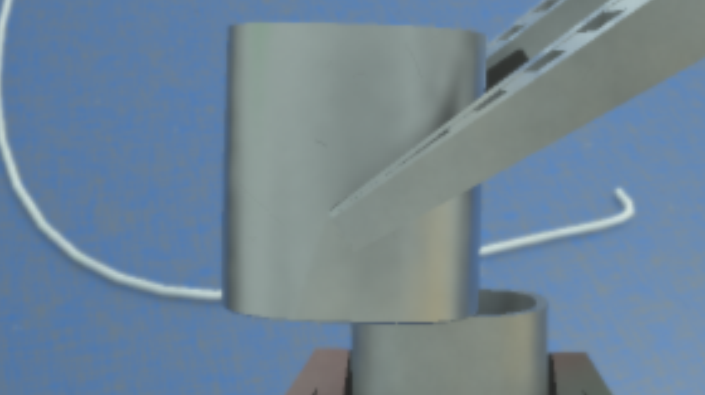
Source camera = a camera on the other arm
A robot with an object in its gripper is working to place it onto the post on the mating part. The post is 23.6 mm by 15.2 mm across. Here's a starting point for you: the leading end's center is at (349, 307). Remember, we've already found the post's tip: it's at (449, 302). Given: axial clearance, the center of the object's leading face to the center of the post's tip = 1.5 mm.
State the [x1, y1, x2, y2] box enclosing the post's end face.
[350, 288, 548, 317]
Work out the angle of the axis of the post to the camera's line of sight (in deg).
76.9°
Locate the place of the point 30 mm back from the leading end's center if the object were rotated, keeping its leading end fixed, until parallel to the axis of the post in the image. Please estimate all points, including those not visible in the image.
(345, 35)
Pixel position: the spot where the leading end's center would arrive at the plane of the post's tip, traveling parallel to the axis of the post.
(349, 320)
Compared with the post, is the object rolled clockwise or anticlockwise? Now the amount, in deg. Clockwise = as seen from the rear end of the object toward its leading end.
anticlockwise, 0.7°
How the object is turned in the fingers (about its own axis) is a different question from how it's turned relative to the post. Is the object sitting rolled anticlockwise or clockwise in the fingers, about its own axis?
clockwise
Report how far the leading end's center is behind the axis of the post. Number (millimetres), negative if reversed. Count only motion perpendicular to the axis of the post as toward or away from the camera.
-8.3
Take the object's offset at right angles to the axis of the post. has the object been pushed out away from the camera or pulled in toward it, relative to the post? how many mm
pulled in toward the camera, 8.3 mm
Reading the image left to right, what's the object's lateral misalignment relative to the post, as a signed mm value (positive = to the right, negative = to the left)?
-11.5 mm
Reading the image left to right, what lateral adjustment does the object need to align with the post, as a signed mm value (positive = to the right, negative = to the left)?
+11.5 mm
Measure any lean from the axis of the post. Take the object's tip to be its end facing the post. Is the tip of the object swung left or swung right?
It's swung left.
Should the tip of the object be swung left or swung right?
It should be swung right.
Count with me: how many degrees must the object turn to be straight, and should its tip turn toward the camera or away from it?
3.3 degrees, away from the camera.
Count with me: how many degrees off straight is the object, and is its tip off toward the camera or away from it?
3.3 degrees, toward the camera.
